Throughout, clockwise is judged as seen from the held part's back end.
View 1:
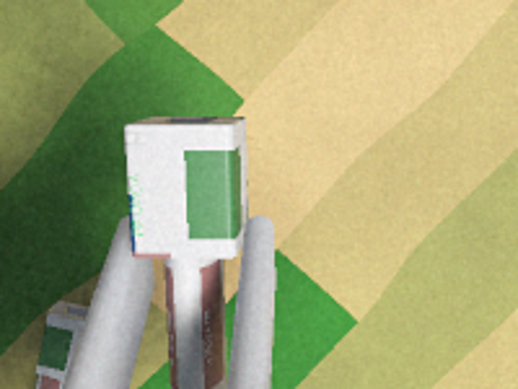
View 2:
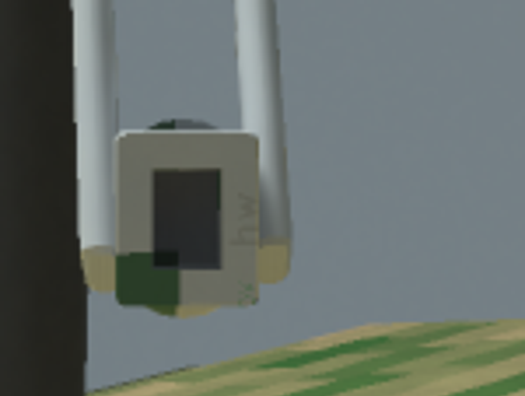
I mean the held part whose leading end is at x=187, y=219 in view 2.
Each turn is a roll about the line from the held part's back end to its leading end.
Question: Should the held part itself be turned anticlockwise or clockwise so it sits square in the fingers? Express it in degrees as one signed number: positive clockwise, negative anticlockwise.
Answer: 2
